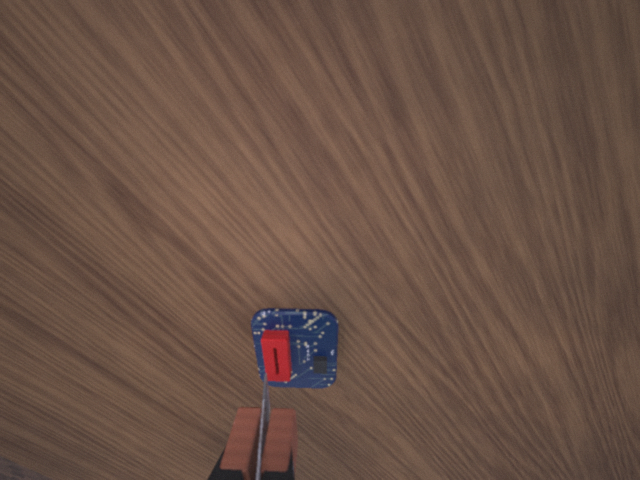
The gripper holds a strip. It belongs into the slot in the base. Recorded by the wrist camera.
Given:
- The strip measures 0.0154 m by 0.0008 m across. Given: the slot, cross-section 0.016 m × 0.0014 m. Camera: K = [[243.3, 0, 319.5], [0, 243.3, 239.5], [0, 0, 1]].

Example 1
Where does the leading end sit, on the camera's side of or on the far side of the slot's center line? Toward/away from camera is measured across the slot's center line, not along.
Camera's side
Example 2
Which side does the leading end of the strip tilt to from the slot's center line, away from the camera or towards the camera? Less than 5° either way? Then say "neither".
Away
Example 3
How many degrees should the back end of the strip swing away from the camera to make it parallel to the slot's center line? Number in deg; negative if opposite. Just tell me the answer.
10
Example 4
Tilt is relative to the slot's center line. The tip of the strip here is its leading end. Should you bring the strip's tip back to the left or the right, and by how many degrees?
The right, 8°
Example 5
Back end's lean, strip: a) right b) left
a
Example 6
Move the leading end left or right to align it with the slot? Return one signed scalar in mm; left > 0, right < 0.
-1
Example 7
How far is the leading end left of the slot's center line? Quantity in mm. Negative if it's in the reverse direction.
1
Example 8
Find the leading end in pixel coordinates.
(267, 389)
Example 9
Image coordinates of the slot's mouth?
(276, 362)
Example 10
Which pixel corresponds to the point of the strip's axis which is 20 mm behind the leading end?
(263, 451)
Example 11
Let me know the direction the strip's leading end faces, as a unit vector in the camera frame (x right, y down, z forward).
[-0.14, -0.30, 0.94]
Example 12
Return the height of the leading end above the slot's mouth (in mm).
13 mm
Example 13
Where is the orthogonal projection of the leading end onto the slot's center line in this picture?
(269, 392)
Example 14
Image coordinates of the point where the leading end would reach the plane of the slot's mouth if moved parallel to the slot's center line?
(274, 359)
